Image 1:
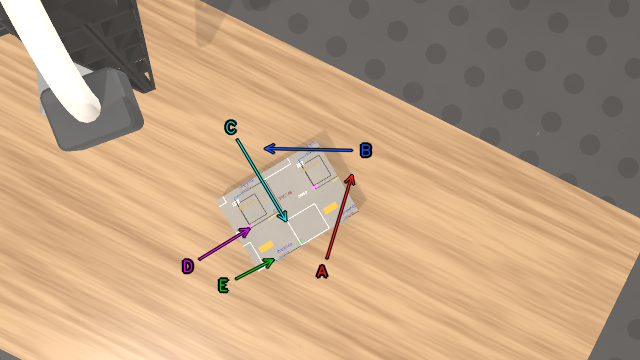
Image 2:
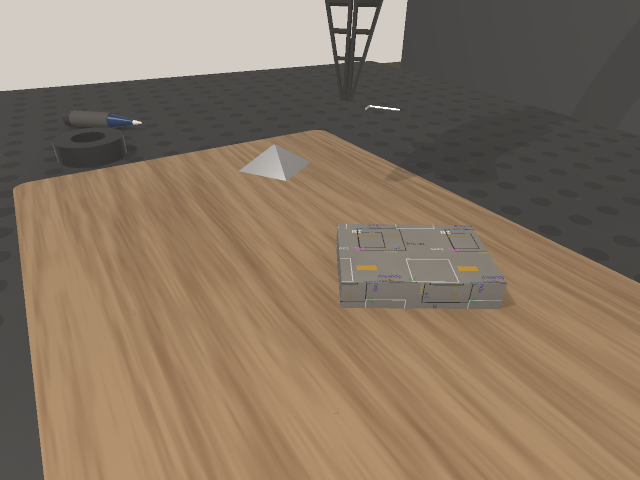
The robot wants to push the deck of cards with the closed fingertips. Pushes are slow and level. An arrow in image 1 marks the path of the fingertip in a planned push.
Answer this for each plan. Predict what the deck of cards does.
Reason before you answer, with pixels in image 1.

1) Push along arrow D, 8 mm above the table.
Center of mass: (288, 205)
Path: (199, 259) to (248, 229)
Looking along the push, its line passes 1 mm left of the center of mass.
That leaves almost no lever to turn it.
Answer: It slides along with almost no turn.
